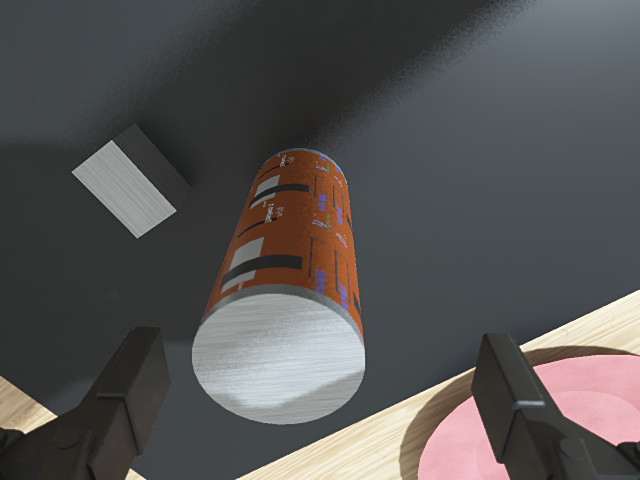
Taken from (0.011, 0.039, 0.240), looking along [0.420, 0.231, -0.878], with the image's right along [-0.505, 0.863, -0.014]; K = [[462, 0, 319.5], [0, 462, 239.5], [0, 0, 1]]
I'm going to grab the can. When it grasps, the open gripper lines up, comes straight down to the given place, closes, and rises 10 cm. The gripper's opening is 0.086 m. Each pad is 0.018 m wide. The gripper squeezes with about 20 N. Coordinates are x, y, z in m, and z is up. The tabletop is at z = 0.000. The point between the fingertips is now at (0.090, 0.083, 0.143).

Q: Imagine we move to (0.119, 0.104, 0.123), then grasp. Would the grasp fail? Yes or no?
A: Yes
